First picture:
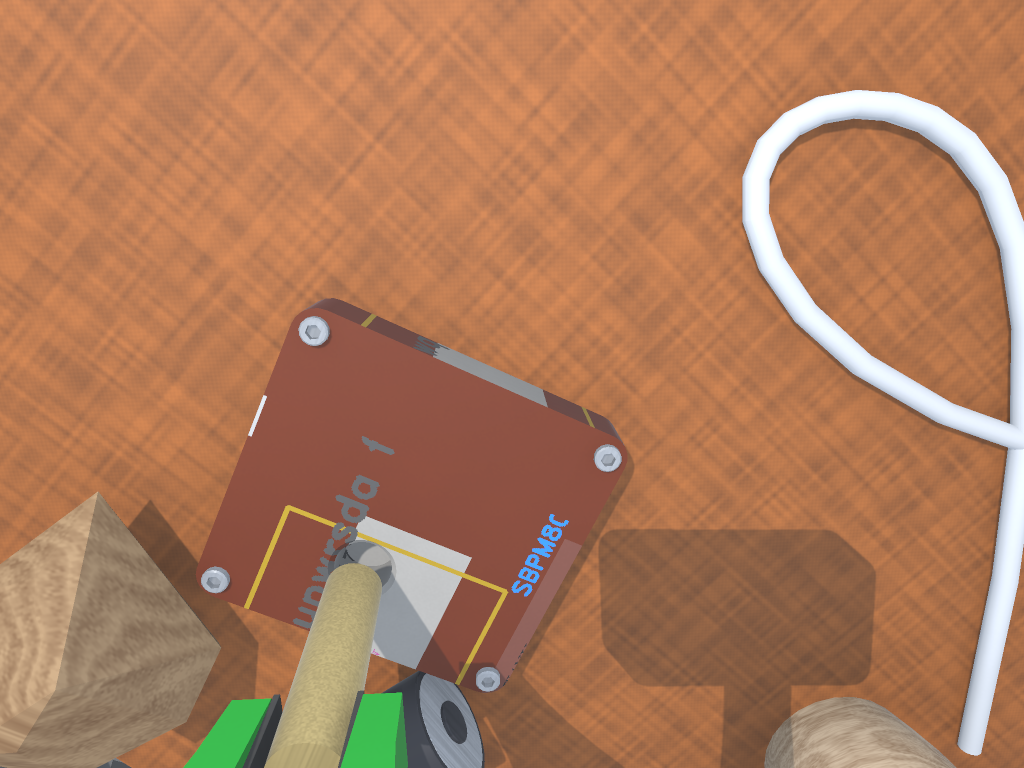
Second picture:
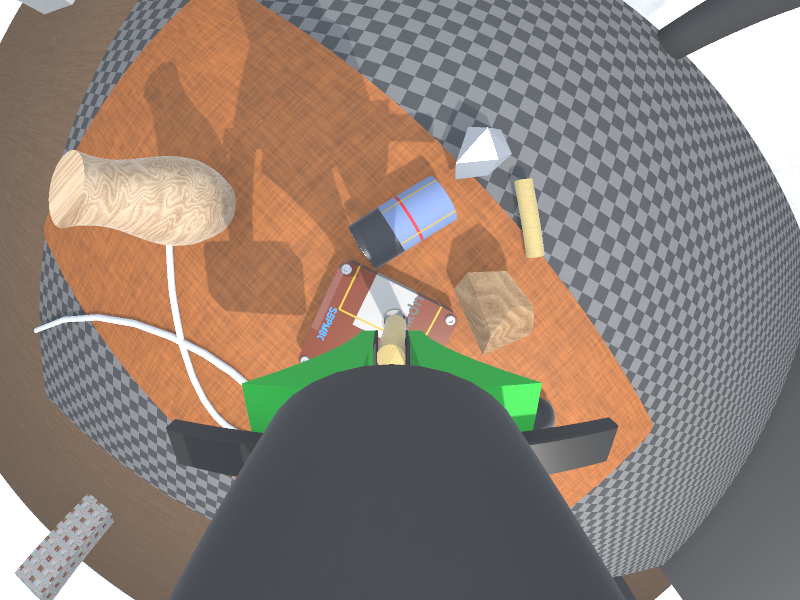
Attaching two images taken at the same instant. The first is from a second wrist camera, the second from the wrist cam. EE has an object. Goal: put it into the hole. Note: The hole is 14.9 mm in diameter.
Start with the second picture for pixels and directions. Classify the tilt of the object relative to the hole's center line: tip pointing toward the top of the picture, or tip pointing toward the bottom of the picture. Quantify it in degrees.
1 deg up

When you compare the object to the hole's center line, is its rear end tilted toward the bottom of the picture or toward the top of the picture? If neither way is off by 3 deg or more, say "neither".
neither

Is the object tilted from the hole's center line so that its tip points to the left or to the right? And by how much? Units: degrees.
3 deg right

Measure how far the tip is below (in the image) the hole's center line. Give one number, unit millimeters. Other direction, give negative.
0.4

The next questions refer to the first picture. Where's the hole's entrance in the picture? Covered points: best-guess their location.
[362, 570]

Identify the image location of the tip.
[353, 588]

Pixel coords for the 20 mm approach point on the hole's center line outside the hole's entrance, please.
[346, 618]

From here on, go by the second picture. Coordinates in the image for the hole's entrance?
[394, 321]

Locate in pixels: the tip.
[395, 325]

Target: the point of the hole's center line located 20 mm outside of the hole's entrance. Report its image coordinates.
[395, 329]

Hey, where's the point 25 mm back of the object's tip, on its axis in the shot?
[393, 337]

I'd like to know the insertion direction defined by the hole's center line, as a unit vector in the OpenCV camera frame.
[-0.04, -0.18, 0.98]

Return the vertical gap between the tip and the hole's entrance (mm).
8.6

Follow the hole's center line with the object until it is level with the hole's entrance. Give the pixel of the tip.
[395, 321]

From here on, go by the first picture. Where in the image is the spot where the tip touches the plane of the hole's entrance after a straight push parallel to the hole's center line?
[360, 569]
